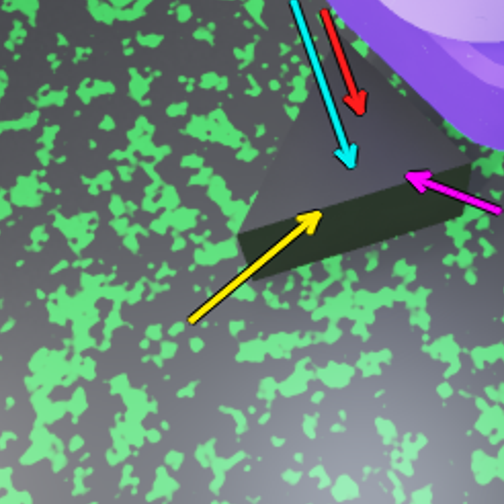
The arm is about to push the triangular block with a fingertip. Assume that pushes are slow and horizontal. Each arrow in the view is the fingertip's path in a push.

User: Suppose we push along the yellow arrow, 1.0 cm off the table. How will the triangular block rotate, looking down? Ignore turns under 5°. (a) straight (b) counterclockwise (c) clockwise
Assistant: a
